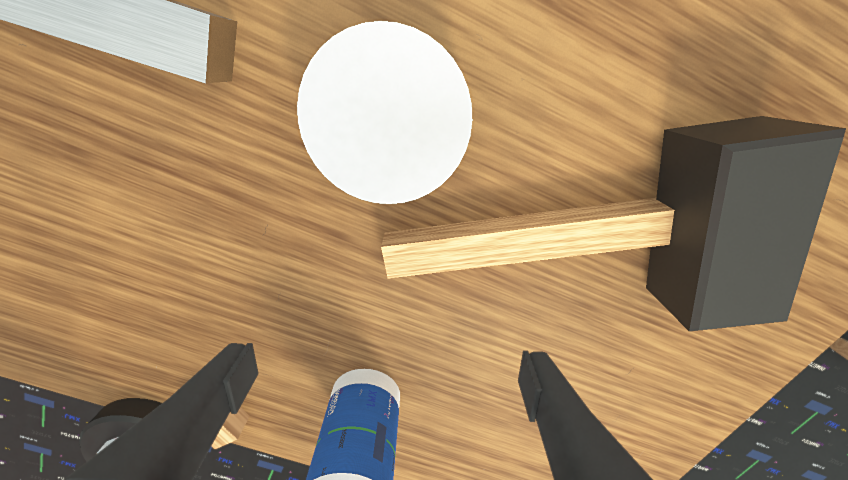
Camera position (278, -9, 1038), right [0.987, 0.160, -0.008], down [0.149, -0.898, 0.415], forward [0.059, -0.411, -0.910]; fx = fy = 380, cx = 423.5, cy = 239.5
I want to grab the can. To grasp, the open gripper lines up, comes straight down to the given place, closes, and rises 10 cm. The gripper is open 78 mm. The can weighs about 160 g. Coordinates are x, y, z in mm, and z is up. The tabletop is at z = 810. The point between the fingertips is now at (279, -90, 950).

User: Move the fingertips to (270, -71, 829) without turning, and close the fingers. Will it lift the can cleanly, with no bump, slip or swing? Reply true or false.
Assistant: false

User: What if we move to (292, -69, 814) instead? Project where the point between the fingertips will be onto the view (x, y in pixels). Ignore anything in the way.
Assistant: (434, 177)
